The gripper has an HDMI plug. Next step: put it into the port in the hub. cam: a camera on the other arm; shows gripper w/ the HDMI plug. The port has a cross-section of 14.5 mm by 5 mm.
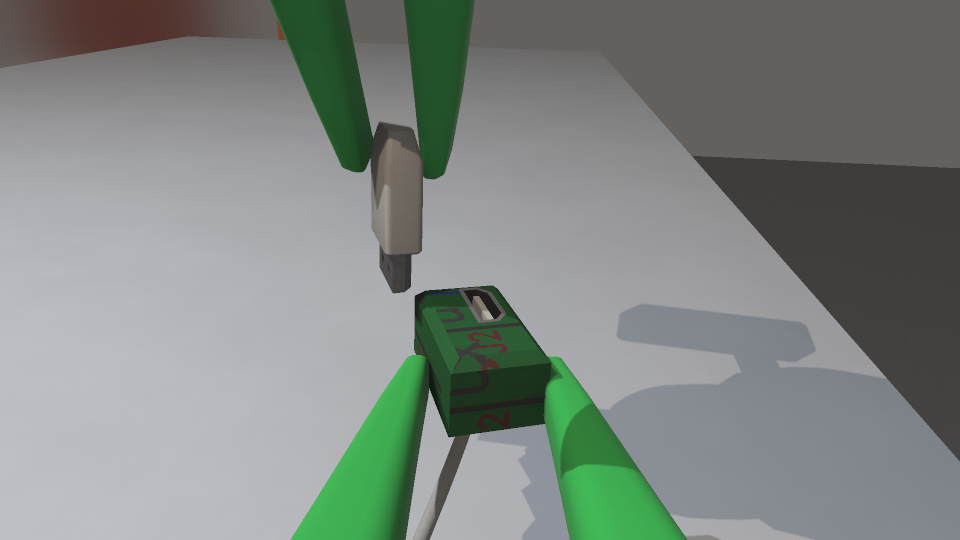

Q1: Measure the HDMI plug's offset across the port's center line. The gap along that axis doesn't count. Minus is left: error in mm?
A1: -19.0 mm
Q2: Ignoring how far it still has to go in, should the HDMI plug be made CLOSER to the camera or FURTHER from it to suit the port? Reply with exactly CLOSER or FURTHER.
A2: CLOSER
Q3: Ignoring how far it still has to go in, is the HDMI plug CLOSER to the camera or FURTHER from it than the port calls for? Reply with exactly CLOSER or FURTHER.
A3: FURTHER
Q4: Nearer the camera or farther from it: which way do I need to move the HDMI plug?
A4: Nearer the camera.
